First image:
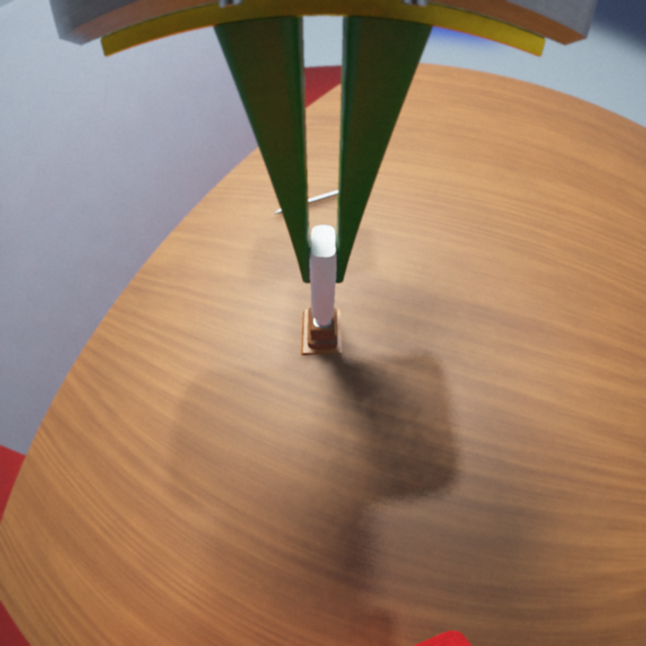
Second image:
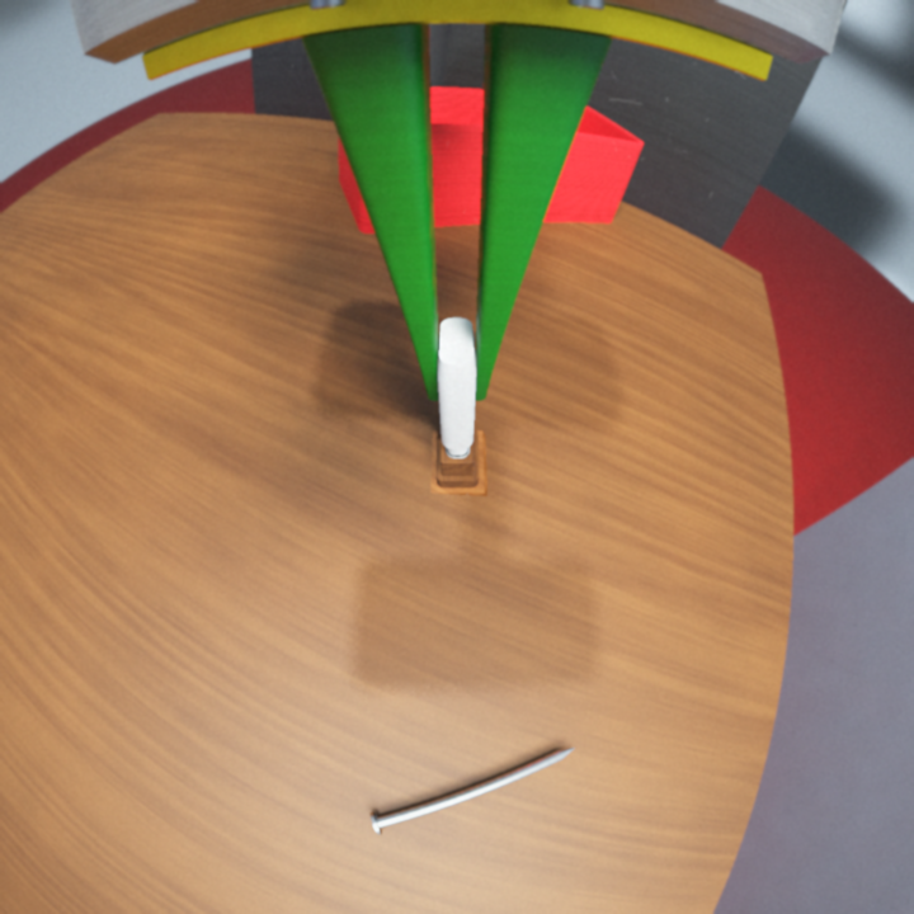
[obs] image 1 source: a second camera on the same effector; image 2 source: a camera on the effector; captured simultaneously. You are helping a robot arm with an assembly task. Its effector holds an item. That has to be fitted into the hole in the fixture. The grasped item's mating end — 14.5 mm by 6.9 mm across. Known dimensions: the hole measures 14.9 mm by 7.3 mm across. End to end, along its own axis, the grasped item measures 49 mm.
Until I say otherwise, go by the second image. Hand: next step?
It's lined up and straight, so push it straight in.
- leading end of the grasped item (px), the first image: (322, 313)
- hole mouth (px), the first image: (322, 313)
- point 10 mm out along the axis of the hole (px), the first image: (322, 301)
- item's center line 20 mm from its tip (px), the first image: (322, 288)
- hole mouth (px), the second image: (457, 438)
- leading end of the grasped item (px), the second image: (457, 438)
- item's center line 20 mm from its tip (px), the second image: (457, 404)
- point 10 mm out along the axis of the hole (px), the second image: (457, 422)
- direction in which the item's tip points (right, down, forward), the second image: [0.00, 0.51, 0.86]
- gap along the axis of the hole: 0.2 mm
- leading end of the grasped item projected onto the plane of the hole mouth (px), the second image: (457, 438)
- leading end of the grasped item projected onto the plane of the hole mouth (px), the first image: (322, 313)
